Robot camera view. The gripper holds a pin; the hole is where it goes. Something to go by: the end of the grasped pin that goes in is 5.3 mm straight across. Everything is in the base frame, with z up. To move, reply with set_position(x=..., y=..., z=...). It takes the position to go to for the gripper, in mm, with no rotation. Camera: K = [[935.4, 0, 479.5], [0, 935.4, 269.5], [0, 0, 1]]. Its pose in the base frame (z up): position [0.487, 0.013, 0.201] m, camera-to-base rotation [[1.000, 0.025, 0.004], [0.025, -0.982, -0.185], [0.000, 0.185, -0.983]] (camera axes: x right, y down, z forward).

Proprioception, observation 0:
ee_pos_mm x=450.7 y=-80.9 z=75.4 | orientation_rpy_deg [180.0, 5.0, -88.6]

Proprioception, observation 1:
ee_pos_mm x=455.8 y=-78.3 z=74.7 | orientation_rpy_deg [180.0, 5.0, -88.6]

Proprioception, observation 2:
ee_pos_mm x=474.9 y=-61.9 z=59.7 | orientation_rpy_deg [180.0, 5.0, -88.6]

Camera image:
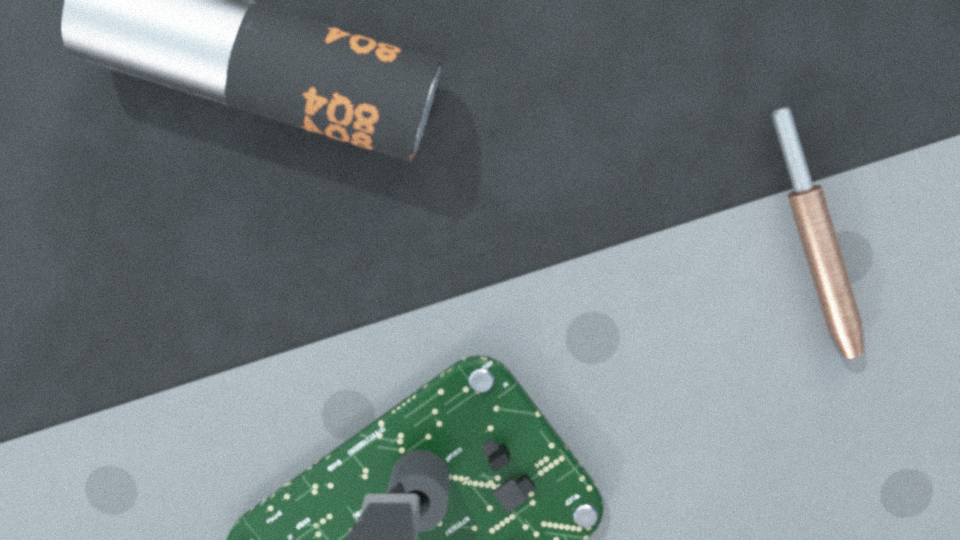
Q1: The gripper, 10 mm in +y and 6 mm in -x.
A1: set_position(x=468.9, y=-51.9, z=59.7)
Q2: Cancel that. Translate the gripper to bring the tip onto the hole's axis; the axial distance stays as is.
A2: set_position(x=477.1, y=-73.4, z=59.7)
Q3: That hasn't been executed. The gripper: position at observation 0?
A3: x=450.7 y=-80.9 z=75.4
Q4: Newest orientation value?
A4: [180.0, 5.0, -88.6]
